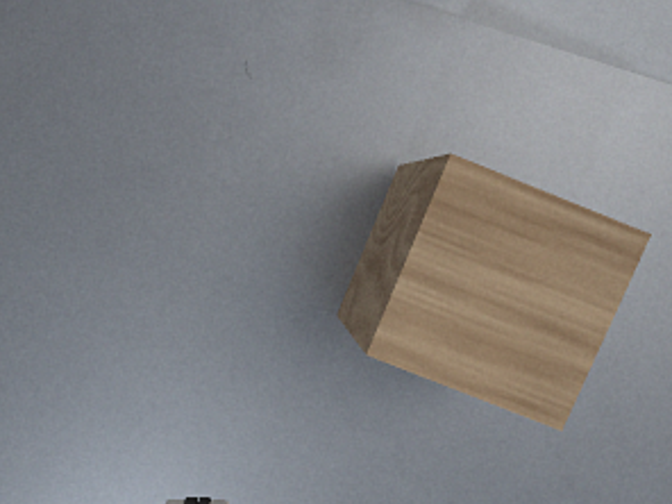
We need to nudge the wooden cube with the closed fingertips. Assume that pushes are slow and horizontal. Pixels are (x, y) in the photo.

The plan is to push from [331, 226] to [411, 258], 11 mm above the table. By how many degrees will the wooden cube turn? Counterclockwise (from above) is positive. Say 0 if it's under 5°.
0
